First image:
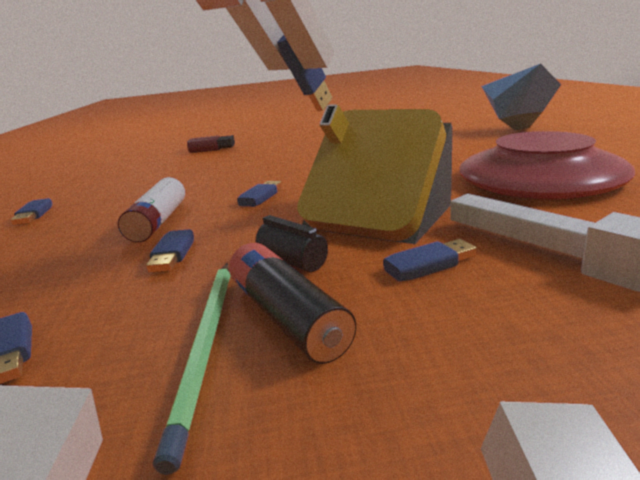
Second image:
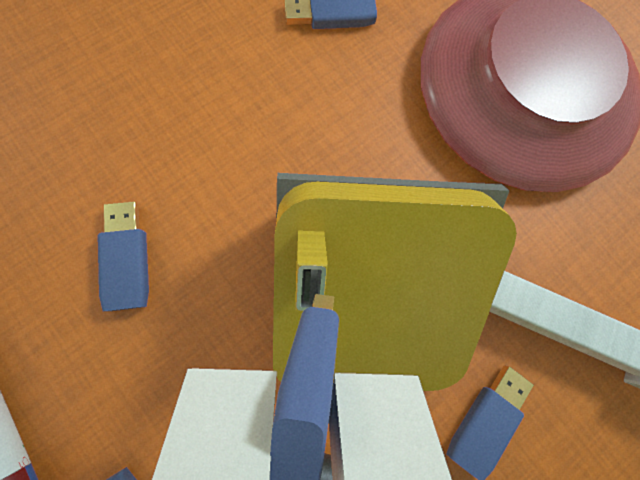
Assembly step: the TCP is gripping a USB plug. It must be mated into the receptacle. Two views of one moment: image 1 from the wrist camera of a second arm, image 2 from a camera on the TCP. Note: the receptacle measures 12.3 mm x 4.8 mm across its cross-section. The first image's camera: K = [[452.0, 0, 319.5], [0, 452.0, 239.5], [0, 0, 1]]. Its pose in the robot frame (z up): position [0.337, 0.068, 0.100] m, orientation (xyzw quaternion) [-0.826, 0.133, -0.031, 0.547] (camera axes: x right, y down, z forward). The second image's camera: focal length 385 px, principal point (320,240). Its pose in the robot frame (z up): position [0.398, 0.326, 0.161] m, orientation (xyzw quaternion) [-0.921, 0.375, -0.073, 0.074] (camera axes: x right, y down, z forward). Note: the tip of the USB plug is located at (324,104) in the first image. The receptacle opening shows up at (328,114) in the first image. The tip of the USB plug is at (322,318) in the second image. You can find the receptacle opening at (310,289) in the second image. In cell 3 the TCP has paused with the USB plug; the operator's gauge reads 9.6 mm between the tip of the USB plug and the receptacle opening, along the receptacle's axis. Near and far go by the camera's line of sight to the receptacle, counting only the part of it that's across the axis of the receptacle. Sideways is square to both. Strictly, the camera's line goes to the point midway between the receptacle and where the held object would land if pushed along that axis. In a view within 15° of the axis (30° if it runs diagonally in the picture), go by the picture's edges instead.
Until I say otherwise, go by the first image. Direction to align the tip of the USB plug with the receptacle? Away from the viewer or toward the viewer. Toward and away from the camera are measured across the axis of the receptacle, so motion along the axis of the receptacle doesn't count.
away
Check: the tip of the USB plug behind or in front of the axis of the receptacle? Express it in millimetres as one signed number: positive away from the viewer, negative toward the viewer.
-2.6
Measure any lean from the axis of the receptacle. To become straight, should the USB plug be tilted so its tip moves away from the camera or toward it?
It should be tilted so its tip moves away from the camera.
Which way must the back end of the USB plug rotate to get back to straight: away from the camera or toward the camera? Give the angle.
Toward the camera, 16°
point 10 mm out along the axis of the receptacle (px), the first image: (321,102)
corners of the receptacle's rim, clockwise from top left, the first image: (328,106), (335,105), (328,123), (321,123)
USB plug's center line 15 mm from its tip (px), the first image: (312,81)
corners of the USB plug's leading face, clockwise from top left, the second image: (315,293), (334,296), (329,341), (310,339)
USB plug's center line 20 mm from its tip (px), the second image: (313,367)
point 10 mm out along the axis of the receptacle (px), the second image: (311,315)
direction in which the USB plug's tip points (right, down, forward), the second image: [0.09, -0.26, 0.96]
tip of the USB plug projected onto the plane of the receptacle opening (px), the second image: (320,292)
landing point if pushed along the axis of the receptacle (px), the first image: (331,116)
